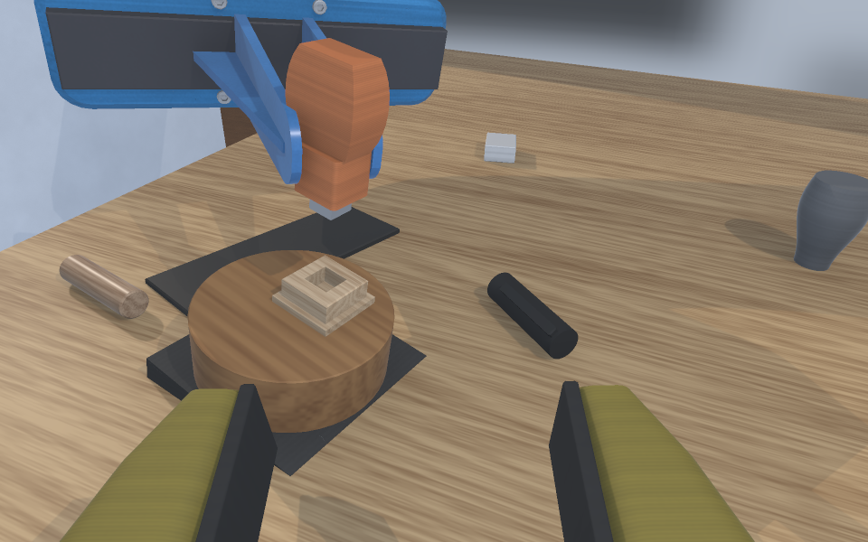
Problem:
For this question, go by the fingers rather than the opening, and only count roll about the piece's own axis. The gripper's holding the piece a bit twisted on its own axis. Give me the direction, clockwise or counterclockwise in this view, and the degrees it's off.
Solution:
Counterclockwise, 30°
